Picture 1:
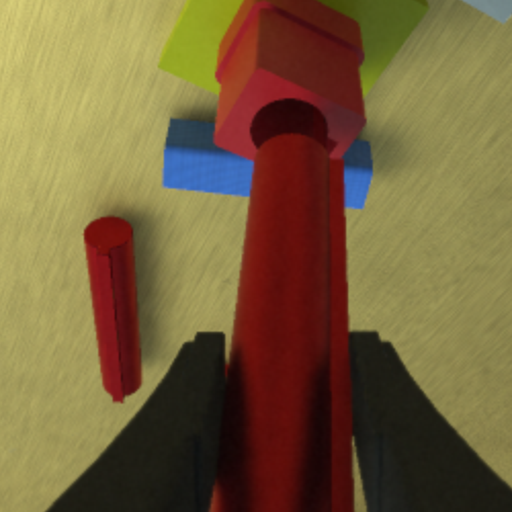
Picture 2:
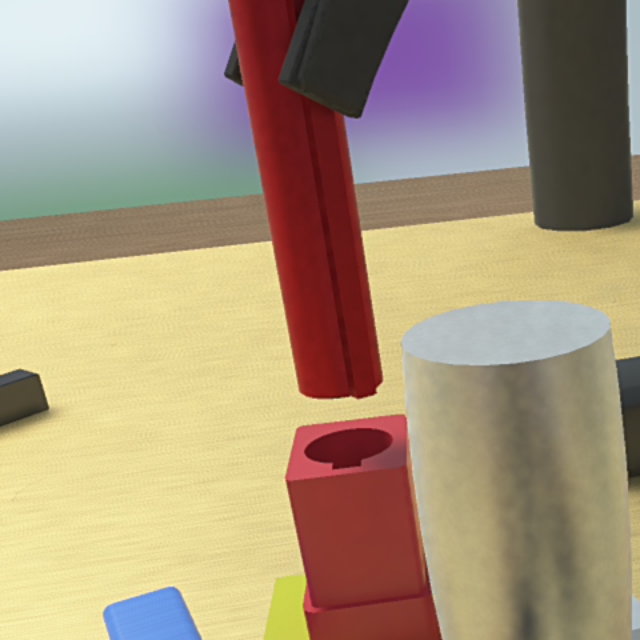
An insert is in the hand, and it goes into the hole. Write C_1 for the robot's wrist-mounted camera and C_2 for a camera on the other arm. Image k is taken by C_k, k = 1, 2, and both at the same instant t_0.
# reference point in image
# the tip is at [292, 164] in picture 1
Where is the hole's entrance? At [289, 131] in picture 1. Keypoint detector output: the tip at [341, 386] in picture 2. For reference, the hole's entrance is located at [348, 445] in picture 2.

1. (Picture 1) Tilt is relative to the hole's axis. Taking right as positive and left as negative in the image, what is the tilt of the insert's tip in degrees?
2°
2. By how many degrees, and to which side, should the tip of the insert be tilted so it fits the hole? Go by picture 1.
2° to the left
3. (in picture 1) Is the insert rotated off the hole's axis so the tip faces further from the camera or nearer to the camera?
further
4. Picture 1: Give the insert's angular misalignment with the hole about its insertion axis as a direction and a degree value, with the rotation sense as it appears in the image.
anticlockwise 29 deg
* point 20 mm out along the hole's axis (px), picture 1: [289, 179]
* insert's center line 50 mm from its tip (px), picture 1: [283, 314]
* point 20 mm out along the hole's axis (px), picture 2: [334, 364]
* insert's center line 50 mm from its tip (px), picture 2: [304, 161]
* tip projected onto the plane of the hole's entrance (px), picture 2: [352, 445]
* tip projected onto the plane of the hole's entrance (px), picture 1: [292, 130]
